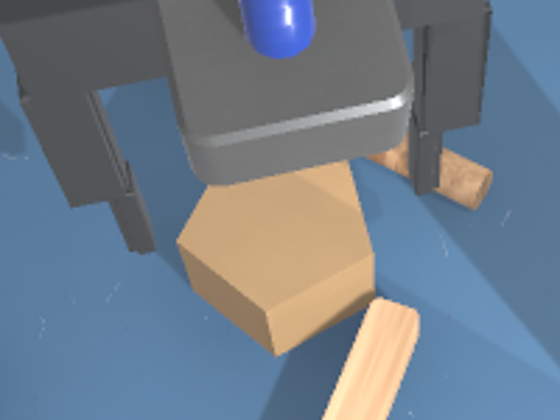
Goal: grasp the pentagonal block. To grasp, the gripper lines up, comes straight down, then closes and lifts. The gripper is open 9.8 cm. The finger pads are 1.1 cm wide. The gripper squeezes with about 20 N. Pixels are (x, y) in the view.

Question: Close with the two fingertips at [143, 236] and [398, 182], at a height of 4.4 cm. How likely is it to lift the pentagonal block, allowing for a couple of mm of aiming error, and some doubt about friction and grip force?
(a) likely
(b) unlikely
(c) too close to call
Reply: b
